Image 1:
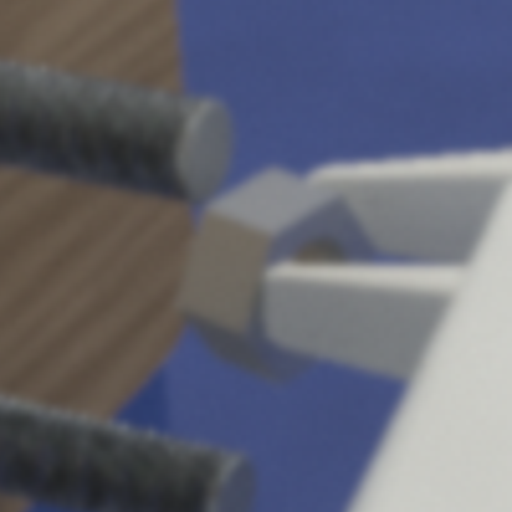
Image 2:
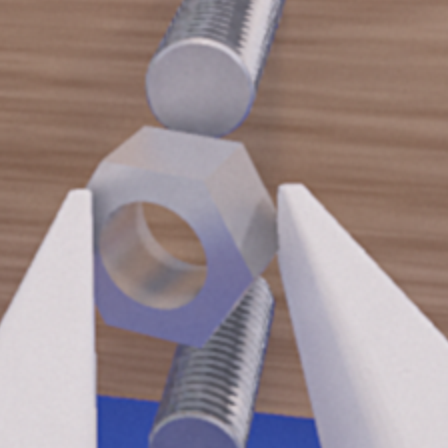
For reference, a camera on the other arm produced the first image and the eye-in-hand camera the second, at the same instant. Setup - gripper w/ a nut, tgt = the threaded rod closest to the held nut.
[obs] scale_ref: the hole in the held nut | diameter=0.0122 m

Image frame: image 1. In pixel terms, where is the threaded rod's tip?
(210, 153)
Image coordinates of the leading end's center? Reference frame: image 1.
(241, 262)
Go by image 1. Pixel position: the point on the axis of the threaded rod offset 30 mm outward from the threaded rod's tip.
(466, 201)
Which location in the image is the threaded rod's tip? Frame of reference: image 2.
(198, 91)
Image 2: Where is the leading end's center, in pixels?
(193, 215)
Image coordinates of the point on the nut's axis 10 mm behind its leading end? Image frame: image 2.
(153, 255)
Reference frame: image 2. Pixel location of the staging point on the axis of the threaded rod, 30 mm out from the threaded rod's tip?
(146, 218)
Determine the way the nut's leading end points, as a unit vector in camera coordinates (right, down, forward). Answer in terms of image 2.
[0.48, -0.40, 0.78]
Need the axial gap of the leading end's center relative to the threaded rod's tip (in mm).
3.0 mm
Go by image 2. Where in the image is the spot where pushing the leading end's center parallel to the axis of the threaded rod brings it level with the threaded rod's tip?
(197, 203)
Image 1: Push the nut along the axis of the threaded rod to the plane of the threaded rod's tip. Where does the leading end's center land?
(217, 257)
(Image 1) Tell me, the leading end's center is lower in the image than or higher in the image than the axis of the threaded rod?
Lower
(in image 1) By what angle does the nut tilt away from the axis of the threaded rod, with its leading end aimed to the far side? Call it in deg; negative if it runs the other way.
13
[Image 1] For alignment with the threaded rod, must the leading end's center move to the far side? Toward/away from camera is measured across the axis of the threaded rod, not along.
No
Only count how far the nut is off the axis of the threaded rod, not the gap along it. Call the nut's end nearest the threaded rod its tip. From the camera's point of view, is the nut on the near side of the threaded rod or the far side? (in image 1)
The far side.
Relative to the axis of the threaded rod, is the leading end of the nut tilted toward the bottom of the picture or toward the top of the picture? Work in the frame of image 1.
Up
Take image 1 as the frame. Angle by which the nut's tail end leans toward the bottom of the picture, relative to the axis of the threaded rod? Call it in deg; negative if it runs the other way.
8
